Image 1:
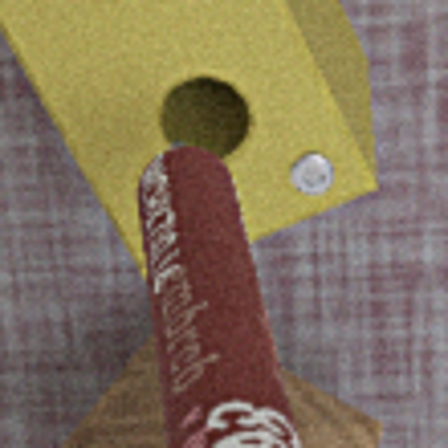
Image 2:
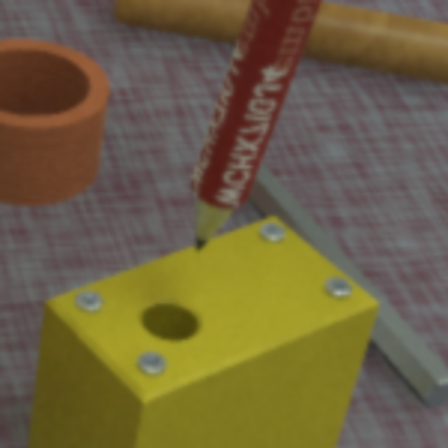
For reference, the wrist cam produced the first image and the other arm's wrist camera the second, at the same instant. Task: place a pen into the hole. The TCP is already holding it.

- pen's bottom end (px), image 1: (177, 145)
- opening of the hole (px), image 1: (204, 122)
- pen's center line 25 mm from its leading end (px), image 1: (194, 237)
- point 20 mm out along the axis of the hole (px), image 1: (195, 201)
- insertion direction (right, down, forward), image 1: [0.06, -0.51, 0.86]
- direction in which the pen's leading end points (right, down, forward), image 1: [-0.06, -0.44, 0.90]
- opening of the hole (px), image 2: (170, 319)
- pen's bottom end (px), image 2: (197, 249)
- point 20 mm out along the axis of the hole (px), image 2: (187, 226)
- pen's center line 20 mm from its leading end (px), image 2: (229, 159)
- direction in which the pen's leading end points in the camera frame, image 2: [-0.14, 0.65, 0.75]
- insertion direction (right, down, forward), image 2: [-0.05, 0.74, 0.67]
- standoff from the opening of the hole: 13.4 mm
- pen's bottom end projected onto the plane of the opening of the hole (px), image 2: (185, 310)
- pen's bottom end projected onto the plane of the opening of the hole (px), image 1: (184, 95)
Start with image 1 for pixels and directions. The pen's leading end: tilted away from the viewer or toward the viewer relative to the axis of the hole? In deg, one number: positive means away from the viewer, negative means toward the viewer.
+5
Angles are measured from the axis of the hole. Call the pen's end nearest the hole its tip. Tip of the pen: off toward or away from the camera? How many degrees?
Away, 5°
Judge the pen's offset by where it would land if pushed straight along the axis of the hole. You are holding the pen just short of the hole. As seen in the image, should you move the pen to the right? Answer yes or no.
Yes
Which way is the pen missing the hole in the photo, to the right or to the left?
It's missing it to the left.
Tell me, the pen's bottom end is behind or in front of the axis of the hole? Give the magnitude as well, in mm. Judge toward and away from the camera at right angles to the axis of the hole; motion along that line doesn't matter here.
2.9 mm in front
